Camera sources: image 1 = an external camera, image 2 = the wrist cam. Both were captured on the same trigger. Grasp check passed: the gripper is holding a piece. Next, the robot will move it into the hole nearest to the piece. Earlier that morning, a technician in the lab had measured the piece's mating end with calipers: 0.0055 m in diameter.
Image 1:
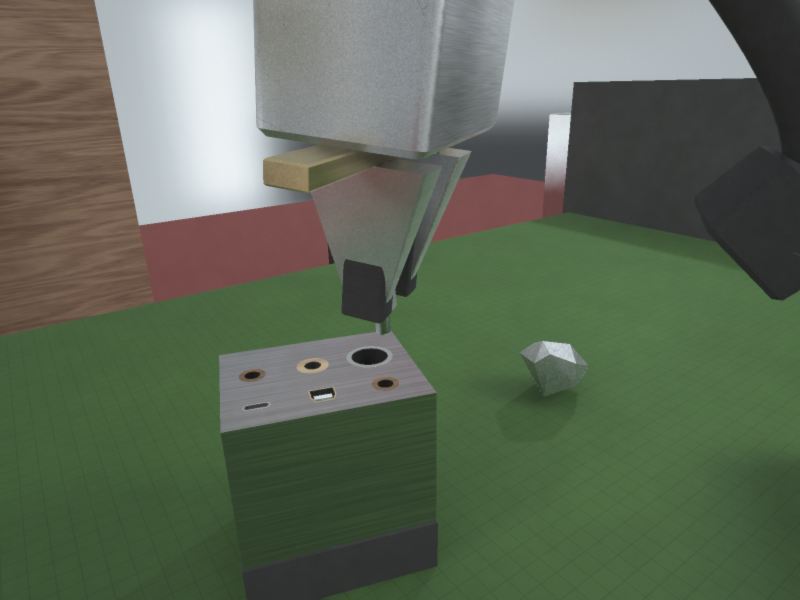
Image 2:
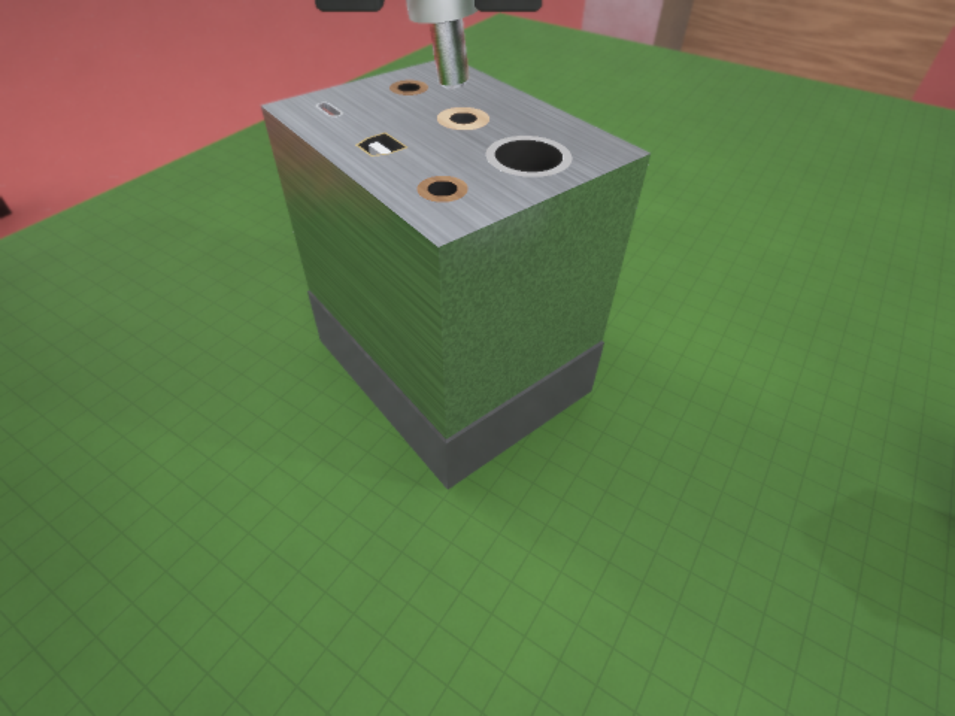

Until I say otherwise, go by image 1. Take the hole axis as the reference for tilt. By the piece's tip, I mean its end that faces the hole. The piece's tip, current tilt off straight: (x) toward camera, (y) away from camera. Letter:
y
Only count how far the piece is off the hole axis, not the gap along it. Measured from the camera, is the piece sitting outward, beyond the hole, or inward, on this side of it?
Outward
